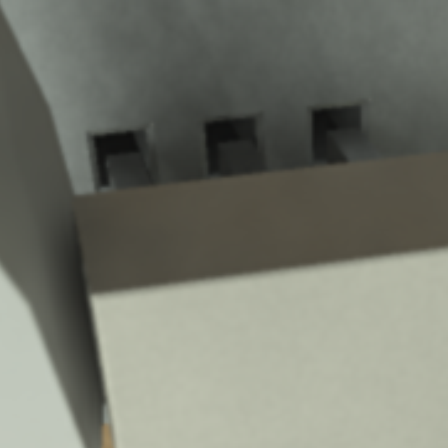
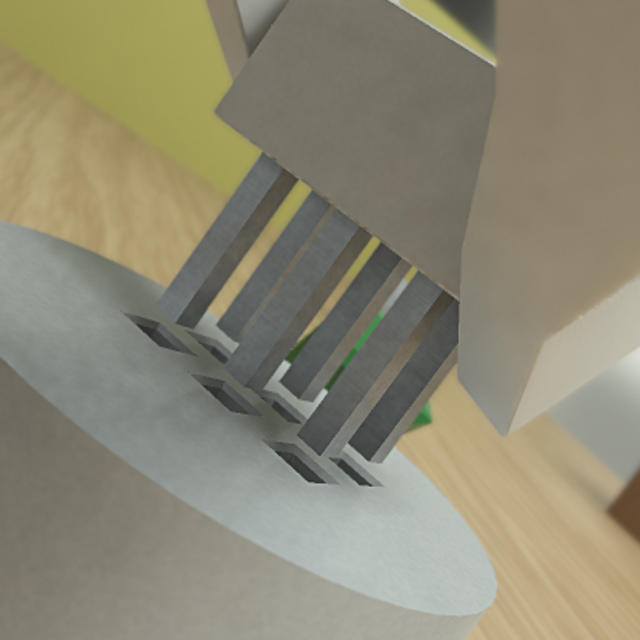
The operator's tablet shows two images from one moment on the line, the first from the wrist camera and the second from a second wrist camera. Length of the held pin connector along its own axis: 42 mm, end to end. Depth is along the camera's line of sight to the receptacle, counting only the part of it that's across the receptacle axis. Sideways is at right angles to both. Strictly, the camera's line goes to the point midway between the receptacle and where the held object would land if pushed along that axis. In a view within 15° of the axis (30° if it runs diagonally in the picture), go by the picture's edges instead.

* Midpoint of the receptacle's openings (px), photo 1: [236, 201]
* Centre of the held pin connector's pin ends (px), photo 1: [239, 211]
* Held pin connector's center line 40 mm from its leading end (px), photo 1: [328, 393]
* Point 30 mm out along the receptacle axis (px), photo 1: [301, 323]
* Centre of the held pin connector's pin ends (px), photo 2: [270, 386]
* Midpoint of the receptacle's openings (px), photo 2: [256, 401]
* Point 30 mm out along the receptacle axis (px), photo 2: [407, 188]
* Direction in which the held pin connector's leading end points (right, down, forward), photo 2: [-0.59, 0.80, 0.11]
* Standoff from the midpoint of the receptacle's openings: 2.4 mm
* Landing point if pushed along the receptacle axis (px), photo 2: [258, 402]
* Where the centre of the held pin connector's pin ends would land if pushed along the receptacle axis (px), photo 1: [235, 203]
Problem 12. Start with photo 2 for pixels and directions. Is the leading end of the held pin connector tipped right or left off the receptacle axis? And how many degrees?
Left, 1°
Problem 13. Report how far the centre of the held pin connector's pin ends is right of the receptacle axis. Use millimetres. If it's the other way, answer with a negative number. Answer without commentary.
0.3
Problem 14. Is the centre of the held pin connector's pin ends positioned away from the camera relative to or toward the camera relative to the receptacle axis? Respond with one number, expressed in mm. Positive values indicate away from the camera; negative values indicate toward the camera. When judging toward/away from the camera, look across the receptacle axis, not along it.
0.1
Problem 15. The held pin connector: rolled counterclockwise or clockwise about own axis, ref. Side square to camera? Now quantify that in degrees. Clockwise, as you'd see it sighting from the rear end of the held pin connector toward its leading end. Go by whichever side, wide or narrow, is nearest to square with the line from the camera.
Clockwise, 29°
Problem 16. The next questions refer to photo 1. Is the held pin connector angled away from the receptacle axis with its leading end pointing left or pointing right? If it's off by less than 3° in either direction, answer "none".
none
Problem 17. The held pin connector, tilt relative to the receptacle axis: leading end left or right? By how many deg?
Right, 1°
